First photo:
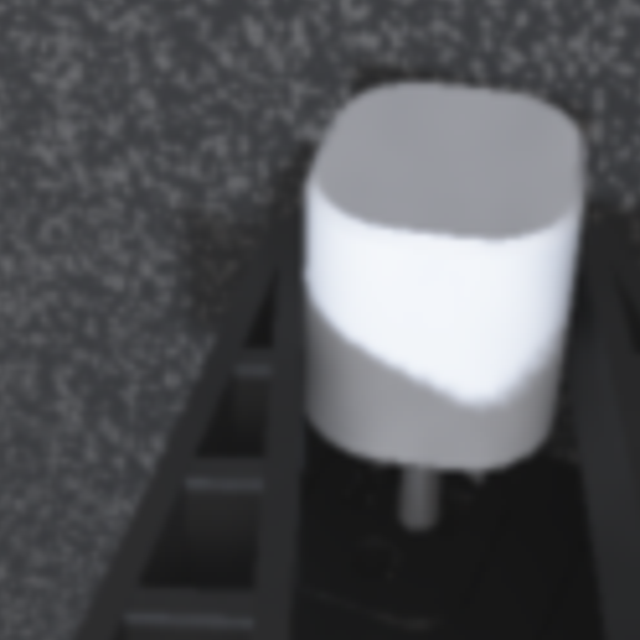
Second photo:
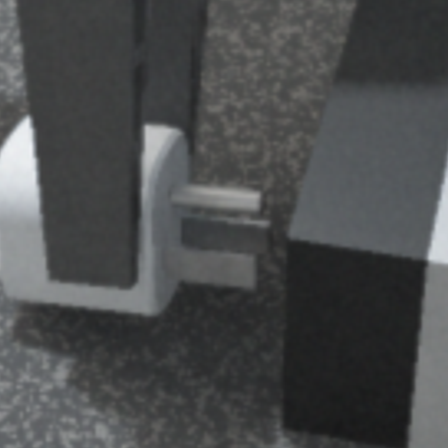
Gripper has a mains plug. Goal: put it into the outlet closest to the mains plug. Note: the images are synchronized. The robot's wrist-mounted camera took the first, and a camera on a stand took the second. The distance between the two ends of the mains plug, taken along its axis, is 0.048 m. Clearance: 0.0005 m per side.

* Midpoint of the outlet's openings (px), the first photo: (393, 526)
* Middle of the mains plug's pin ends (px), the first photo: (425, 485)
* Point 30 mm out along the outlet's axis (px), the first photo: (398, 358)
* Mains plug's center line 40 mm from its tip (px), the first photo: (447, 220)
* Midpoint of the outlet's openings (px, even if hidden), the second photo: (310, 255)
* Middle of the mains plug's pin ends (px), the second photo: (263, 231)
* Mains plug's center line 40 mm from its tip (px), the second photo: (59, 210)
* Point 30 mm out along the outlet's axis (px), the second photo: (153, 229)
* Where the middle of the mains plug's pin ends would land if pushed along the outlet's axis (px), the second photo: (314, 239)
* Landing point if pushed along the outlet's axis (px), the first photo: (422, 536)

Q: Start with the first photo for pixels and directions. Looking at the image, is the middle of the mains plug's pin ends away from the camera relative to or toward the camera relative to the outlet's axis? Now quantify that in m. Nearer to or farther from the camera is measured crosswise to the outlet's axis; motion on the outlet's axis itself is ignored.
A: Toward, 0.0015 m

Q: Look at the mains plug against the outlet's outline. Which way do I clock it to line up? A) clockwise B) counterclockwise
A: A

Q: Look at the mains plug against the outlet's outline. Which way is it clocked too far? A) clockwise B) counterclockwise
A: B

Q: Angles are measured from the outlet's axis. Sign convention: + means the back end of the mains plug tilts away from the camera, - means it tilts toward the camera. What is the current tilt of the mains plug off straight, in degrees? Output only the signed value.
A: +4

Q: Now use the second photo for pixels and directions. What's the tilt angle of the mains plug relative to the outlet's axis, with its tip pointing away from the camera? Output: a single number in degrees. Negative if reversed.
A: -3

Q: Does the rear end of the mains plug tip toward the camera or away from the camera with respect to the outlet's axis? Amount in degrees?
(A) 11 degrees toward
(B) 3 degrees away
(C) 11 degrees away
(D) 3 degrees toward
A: B
